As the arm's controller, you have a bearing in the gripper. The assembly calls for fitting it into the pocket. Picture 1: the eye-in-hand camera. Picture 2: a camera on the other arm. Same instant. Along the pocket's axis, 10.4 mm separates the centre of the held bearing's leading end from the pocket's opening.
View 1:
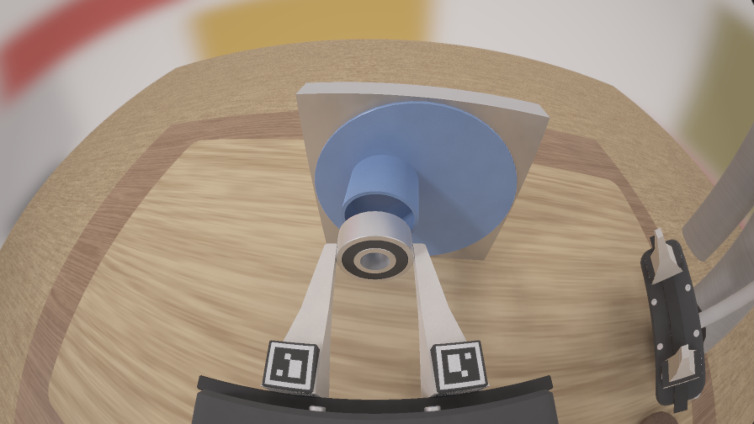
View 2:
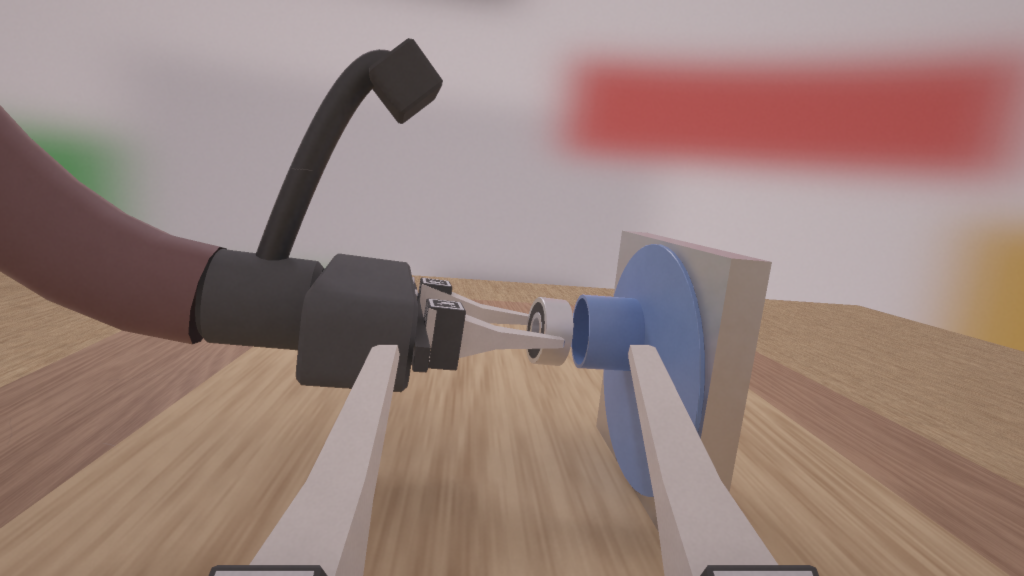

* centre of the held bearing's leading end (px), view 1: (375, 237)
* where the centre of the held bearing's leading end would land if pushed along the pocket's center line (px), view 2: (579, 333)
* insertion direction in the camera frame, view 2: [0.99, 0.07, 0.13]
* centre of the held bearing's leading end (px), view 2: (560, 332)

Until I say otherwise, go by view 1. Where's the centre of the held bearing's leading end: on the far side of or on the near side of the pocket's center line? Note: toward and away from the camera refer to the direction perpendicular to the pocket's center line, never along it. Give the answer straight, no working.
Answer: far side

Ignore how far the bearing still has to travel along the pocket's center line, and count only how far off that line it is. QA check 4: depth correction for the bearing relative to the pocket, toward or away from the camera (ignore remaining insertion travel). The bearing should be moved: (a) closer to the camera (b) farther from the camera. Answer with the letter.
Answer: a
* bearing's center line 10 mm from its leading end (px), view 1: (375, 253)

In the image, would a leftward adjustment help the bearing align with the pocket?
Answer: No

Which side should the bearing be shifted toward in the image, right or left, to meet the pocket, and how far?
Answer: Right, 1 mm
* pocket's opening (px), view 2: (579, 331)
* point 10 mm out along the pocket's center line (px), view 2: (562, 330)

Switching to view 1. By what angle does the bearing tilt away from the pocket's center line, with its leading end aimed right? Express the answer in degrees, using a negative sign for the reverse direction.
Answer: -6

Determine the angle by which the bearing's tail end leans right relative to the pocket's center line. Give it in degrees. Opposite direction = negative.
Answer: 6
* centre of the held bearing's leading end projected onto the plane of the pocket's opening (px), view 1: (377, 222)

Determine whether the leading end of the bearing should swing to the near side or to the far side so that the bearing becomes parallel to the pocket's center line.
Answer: near side

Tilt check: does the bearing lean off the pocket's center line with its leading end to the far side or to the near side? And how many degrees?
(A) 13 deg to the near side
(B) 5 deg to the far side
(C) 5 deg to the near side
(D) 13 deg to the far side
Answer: B
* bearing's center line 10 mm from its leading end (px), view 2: (543, 330)
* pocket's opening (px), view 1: (379, 219)
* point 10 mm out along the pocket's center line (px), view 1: (377, 235)

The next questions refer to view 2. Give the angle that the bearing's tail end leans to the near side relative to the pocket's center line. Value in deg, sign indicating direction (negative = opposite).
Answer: 8
